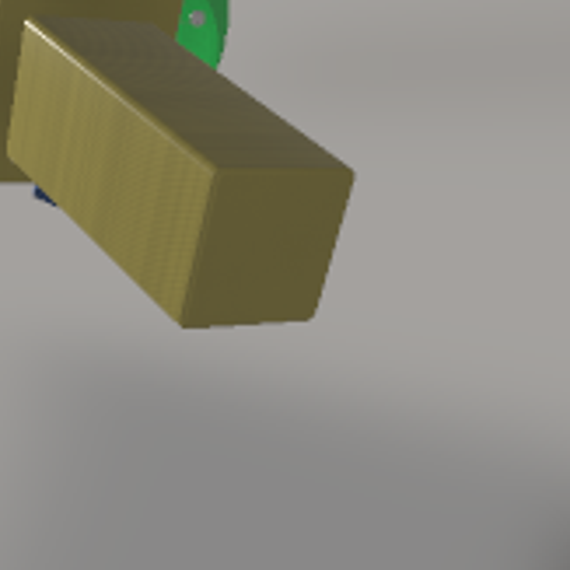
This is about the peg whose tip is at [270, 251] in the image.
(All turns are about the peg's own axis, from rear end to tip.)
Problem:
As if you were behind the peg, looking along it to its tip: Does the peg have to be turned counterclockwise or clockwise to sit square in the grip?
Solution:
counterclockwise
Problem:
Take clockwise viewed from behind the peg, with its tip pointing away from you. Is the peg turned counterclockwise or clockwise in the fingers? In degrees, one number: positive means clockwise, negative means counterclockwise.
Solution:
12
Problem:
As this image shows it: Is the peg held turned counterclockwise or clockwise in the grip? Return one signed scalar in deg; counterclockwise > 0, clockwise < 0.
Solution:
12
